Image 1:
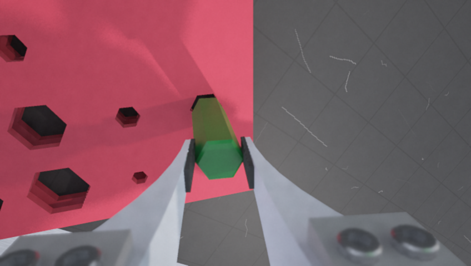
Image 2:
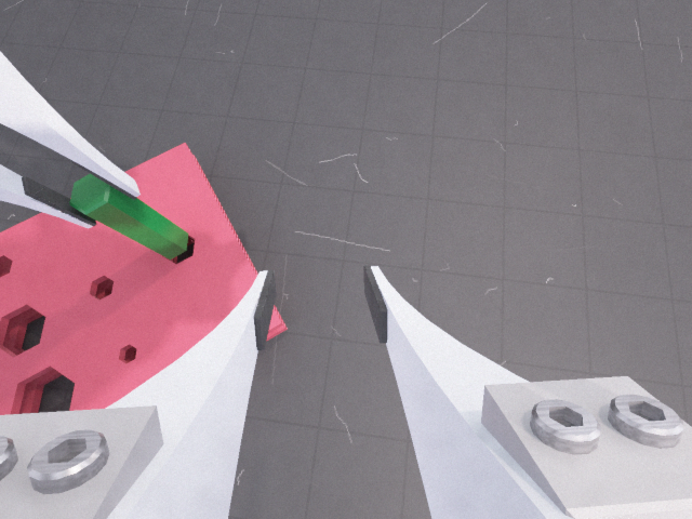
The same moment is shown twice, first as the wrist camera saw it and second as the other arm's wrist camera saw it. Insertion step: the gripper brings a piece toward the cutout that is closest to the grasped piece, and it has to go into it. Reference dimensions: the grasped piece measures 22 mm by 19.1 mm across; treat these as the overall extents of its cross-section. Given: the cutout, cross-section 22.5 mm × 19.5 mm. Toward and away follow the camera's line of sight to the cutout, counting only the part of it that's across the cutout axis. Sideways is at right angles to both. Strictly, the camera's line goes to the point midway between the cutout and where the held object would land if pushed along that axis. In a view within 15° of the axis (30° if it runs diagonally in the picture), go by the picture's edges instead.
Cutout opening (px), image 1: (206, 108)
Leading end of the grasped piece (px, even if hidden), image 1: (208, 111)
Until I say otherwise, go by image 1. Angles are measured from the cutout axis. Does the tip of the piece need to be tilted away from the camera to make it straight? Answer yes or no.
no
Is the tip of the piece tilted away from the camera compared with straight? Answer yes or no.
yes
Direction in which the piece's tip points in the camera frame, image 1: [-0.17, -0.37, 0.91]
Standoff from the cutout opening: 7 mm
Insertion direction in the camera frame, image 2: [0.03, 0.33, 0.94]
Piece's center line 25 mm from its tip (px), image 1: (211, 124)
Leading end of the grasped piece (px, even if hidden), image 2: (173, 243)
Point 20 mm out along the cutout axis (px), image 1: (212, 118)
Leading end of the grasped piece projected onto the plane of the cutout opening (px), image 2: (178, 247)
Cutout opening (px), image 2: (178, 247)
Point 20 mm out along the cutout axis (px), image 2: (164, 235)
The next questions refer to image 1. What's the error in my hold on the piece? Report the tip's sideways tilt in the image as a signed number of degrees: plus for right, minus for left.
5°
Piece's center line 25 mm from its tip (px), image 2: (149, 228)
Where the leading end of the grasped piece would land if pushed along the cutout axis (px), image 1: (206, 108)
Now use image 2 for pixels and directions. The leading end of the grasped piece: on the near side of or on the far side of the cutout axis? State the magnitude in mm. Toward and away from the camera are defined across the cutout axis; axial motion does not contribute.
0 mm
